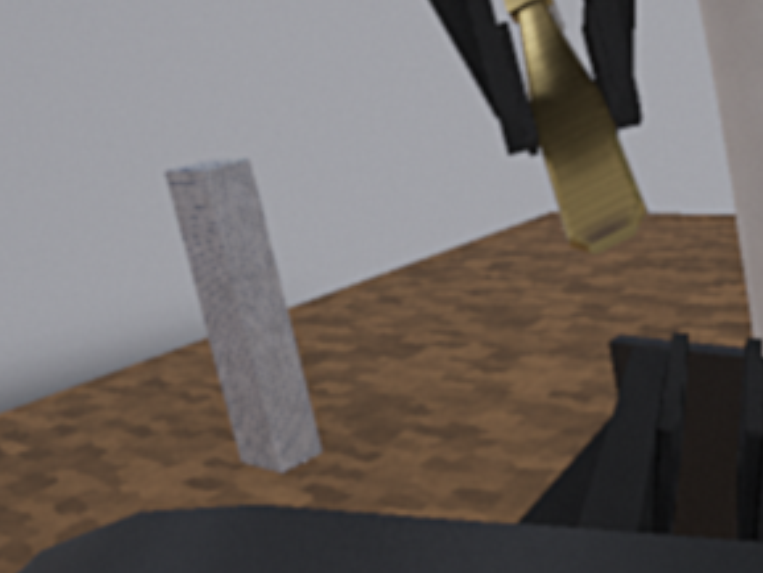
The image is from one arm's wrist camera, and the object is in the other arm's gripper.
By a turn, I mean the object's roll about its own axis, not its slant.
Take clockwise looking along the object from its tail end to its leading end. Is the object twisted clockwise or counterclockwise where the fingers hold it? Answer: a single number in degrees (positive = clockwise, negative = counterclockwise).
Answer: +18.2
